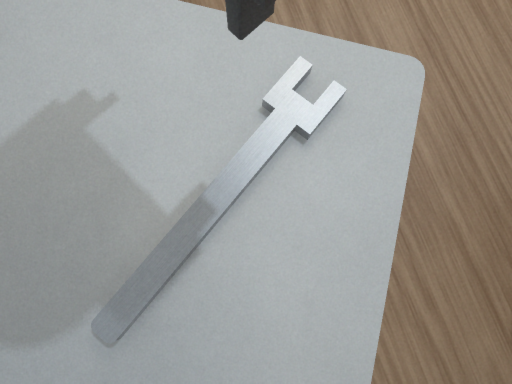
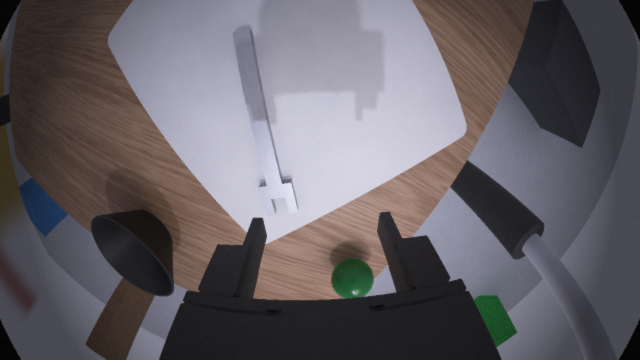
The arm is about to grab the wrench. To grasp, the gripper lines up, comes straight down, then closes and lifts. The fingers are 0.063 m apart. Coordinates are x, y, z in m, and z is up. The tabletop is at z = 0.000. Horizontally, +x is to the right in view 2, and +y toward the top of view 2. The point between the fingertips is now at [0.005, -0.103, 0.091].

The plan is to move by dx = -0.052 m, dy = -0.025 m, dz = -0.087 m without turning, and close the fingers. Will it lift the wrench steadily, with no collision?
Yes

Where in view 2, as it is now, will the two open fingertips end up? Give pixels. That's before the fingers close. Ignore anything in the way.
[235, 188] and [297, 186]

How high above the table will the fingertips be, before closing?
0.004 m

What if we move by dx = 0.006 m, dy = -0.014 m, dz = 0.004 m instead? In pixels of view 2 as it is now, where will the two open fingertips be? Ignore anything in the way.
[278, 248] and [384, 243]

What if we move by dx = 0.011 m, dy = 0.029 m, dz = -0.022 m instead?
[285, 162] and [392, 158]

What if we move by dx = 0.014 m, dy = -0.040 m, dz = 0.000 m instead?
[295, 271] and [388, 265]

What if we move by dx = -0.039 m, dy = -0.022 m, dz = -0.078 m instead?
[244, 190] and [311, 188]

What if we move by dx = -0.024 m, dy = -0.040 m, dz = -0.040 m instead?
[253, 231] and [329, 230]

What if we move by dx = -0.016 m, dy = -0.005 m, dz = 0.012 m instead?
[234, 245] and [351, 243]

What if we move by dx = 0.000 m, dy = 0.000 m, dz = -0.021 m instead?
[271, 205] and [369, 201]

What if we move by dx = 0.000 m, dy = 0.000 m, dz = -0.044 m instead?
[277, 187] and [362, 184]
